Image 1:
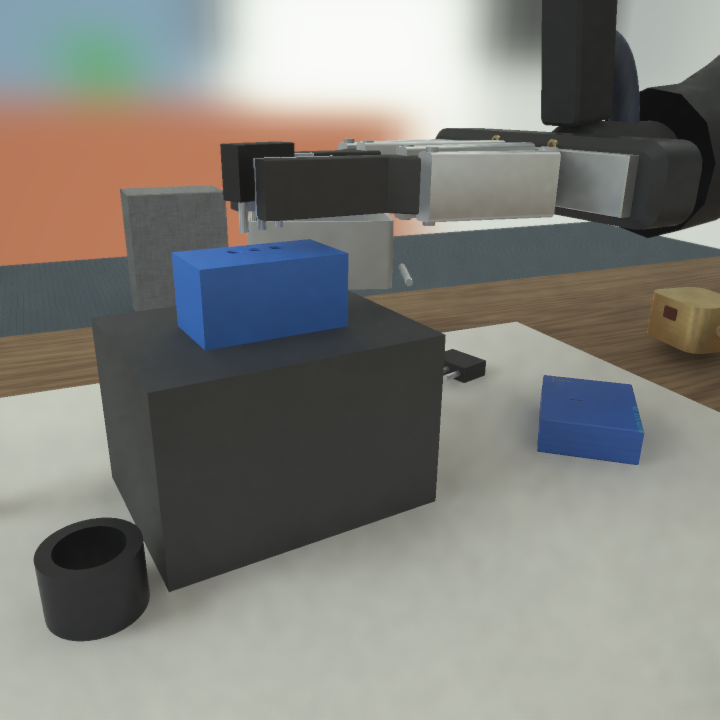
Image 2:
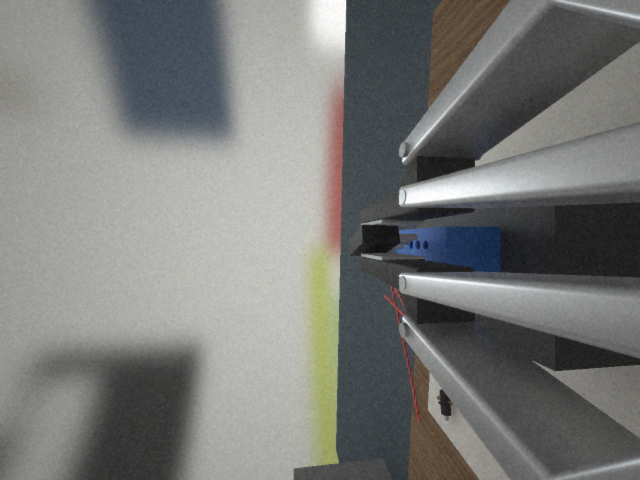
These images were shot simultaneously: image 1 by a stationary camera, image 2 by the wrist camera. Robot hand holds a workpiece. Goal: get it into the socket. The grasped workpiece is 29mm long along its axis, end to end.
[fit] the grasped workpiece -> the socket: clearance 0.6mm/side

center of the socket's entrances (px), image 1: (255, 249)
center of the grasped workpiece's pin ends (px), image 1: (261, 229)
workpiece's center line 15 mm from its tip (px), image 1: (259, 185)
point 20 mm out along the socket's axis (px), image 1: (253, 191)
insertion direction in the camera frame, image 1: [-0.01, 0.93, 0.36]
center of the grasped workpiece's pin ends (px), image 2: (409, 242)
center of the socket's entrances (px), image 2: (417, 245)
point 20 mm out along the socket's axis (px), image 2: (382, 245)
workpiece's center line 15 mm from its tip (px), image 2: (381, 241)
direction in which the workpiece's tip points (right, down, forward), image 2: [0.99, 0.01, 0.14]
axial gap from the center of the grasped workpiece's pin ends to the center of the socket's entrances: 6.6 mm
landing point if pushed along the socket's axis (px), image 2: (420, 242)
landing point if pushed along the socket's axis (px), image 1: (262, 247)
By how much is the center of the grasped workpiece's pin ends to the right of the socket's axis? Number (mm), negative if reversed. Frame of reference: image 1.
2.4
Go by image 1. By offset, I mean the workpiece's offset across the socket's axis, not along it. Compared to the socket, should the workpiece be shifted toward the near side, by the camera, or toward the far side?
Toward the near side, 2.8 mm.
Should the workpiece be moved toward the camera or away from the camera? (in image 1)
toward the camera
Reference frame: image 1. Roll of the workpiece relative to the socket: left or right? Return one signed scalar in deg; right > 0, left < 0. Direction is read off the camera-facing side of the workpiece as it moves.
18
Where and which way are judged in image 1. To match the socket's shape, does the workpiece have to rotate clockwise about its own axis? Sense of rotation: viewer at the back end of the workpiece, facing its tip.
yes
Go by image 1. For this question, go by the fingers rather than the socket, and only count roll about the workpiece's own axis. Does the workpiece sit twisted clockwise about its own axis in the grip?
no
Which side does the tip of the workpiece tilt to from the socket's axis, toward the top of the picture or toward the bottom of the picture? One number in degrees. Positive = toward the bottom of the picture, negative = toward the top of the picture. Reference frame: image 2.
1
